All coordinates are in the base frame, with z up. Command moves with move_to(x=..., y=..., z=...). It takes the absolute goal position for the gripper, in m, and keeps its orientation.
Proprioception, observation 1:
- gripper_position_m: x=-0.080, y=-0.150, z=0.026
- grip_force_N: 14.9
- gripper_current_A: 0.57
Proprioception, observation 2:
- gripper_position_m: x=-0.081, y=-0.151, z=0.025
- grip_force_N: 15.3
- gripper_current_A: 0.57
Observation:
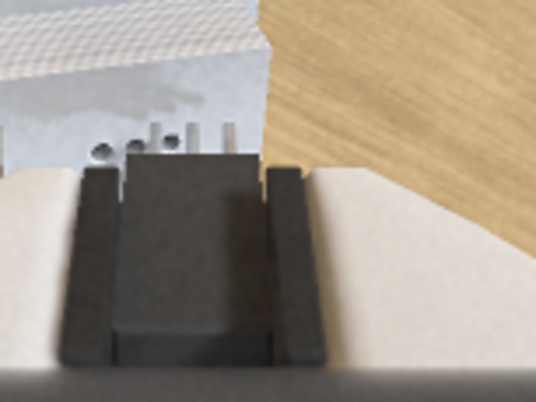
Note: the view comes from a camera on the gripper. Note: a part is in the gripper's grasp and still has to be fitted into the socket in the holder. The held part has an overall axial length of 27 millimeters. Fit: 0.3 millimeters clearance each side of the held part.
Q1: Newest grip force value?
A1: 15.3 N

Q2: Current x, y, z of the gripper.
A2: x=-0.081, y=-0.151, z=0.025

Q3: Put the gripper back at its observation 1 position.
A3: move_to(x=-0.080, y=-0.150, z=0.026)

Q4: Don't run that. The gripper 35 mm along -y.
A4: move_to(x=-0.081, y=-0.186, z=0.025)

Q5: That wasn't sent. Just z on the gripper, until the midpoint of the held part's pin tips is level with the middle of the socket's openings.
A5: move_to(x=-0.081, y=-0.151, z=0.023)
